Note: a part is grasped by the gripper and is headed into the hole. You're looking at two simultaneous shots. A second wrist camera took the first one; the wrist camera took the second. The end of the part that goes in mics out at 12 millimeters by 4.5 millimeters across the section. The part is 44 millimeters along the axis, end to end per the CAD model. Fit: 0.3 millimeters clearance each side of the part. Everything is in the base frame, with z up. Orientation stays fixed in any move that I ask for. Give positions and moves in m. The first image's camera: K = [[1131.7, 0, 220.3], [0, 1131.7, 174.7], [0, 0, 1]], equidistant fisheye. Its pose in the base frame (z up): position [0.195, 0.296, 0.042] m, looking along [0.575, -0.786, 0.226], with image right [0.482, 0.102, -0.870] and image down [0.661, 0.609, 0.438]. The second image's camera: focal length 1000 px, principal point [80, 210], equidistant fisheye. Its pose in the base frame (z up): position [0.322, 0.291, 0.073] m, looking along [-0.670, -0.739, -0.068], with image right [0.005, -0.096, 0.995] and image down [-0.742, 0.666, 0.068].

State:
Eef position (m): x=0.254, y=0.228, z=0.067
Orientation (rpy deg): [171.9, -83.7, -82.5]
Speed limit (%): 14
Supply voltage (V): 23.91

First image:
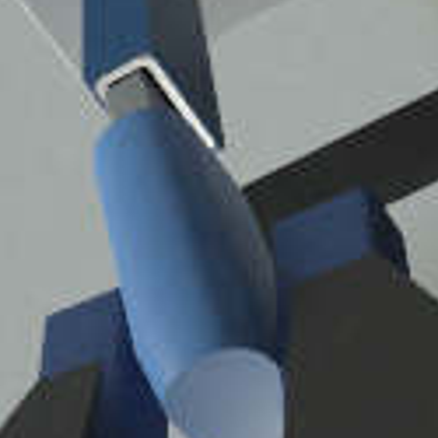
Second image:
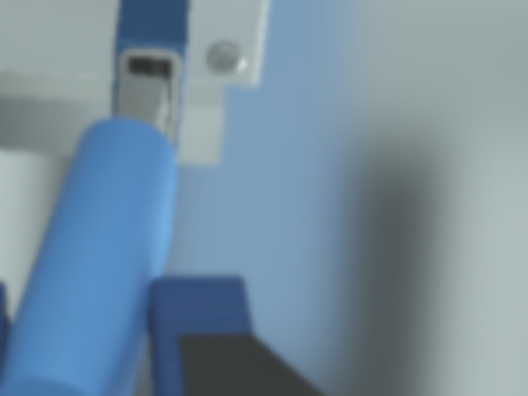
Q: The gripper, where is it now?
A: x=0.254, y=0.228, z=0.067

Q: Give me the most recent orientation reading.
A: [171.9, -83.7, -82.5]

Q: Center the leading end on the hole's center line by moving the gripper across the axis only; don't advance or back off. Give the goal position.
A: x=0.255, y=0.228, z=0.067

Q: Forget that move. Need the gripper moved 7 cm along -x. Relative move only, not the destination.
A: x=-0.070, y=0.000, z=0.000
